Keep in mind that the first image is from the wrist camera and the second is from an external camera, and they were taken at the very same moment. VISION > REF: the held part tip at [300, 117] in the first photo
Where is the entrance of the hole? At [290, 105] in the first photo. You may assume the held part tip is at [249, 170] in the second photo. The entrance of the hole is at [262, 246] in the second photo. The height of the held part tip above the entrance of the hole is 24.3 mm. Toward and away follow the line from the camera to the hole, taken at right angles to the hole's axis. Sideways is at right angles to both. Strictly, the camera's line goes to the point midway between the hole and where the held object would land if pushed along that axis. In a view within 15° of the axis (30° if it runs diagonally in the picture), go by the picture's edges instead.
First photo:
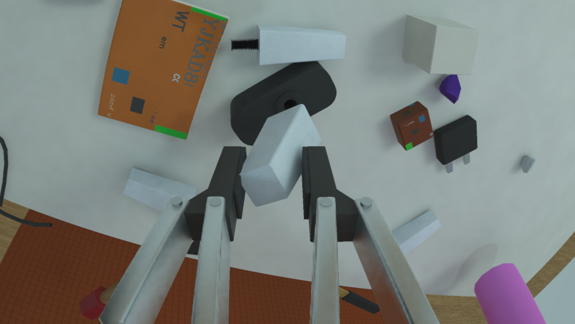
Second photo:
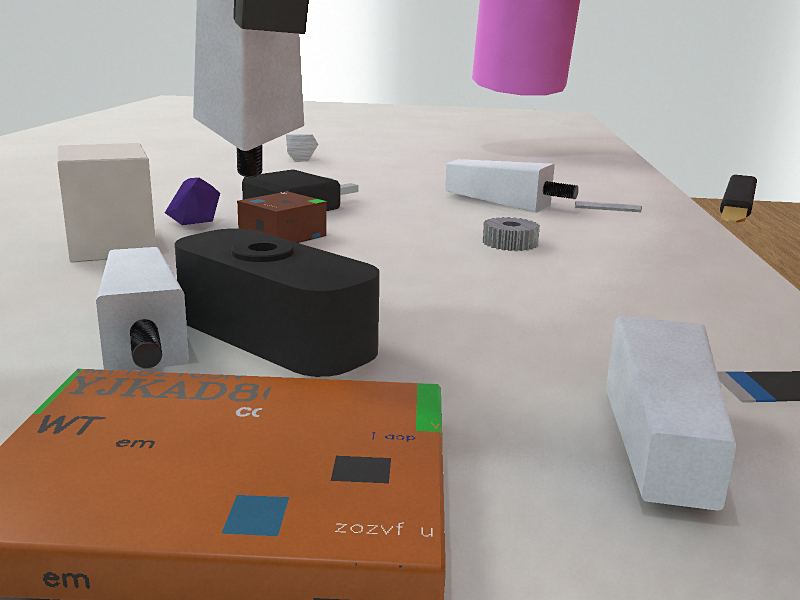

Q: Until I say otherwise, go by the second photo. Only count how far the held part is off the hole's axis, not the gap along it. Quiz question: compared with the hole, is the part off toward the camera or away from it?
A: Away from it
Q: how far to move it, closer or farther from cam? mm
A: closer, 1.1 mm
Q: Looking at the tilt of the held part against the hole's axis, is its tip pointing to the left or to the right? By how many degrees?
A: 1 deg left
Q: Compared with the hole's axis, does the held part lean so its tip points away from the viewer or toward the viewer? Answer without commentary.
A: Away
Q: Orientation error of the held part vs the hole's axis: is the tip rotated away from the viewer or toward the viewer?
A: Away
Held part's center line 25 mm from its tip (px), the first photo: [290, 134]
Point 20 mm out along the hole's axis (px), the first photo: [296, 118]
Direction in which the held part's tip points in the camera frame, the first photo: [0.24, -0.49, 0.84]
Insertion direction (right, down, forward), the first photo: [-0.17, -0.55, 0.82]
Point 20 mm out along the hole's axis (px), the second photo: [260, 185]
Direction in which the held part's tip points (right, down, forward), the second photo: [-0.12, 0.72, 0.68]
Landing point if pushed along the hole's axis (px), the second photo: [252, 246]
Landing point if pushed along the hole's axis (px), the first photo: [293, 101]
